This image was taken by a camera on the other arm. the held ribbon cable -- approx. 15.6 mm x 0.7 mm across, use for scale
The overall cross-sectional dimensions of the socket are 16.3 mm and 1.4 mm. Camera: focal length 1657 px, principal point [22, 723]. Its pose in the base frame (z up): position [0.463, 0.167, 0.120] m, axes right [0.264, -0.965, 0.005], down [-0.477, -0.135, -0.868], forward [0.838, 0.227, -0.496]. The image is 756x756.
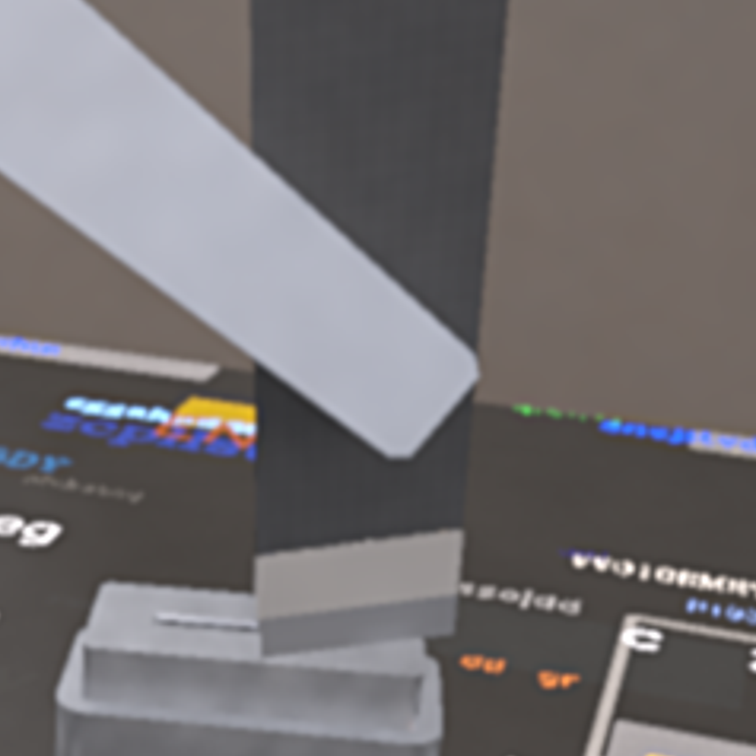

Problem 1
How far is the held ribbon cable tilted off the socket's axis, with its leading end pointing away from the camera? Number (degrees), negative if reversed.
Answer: 13

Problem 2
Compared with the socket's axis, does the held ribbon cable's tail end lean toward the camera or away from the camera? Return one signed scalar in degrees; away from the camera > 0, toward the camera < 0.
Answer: -13

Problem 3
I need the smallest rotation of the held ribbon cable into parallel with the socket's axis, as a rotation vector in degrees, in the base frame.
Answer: [3, 13, 0]

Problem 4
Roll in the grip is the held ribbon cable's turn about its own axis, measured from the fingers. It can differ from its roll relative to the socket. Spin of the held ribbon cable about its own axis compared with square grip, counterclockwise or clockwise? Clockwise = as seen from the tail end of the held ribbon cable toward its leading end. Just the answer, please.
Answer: Clockwise

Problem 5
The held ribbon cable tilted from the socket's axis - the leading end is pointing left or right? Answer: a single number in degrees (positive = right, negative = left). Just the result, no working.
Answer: 4

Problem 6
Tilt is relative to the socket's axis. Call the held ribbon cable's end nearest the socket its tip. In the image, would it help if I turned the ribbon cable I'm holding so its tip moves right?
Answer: No

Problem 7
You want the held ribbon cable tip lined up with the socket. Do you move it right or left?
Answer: Left

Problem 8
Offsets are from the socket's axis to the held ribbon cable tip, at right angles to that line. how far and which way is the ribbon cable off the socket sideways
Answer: 8.1 mm right

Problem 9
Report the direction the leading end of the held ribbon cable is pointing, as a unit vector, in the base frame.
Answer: [0.23, -0.05, -0.97]

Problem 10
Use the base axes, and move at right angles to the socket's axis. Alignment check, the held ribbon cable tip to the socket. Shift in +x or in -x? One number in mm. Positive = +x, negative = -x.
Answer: 4.2

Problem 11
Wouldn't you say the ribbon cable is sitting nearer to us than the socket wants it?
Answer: Yes

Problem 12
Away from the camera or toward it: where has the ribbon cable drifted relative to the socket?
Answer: Toward it

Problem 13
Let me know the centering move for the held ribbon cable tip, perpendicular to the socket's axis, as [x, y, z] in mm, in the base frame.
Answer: [4.2, 8.5, 0.0]

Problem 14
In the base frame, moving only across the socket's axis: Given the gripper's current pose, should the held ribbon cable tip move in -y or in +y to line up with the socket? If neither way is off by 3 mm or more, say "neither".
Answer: +y

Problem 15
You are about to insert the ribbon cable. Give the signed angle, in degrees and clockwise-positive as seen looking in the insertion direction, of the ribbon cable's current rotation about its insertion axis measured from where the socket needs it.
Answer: -14°

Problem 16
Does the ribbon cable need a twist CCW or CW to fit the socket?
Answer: It needs a 14° twist CW.

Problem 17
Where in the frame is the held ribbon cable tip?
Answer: [355, 643]

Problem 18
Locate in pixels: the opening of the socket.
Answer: [255, 627]

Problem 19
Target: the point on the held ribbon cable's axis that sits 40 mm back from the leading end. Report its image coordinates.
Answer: [373, 157]

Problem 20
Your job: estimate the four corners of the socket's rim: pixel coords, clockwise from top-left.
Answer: [158, 615], [354, 632], [354, 639], [156, 622]

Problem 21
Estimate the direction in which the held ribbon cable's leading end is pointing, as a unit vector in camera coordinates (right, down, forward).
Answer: [0.10, 0.74, 0.66]

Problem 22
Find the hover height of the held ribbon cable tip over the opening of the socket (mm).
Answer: 1.7 mm

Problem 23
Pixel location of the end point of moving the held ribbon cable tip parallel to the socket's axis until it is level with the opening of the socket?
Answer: [352, 662]

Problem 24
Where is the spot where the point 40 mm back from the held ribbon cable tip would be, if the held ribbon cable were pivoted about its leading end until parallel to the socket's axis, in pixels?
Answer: [416, 115]
